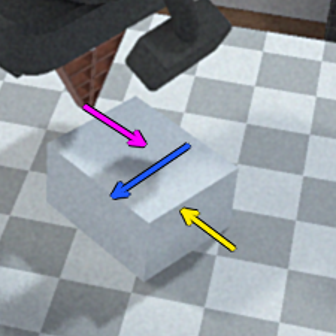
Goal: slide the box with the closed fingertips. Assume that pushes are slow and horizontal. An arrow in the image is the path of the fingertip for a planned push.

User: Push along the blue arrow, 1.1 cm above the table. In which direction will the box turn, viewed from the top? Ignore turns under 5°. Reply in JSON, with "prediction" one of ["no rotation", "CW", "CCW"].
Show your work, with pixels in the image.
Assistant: The push goes from (187, 146) to (114, 195).
In the image, it goes mostly left.
The center of mass is at (139, 185). Projected to the push's height, it's at (138, 199).
The push's line passes above the center of mass.
Pushing left, above the center of mass, turns it counterclockwise.
Answer: {"prediction": "CCW"}
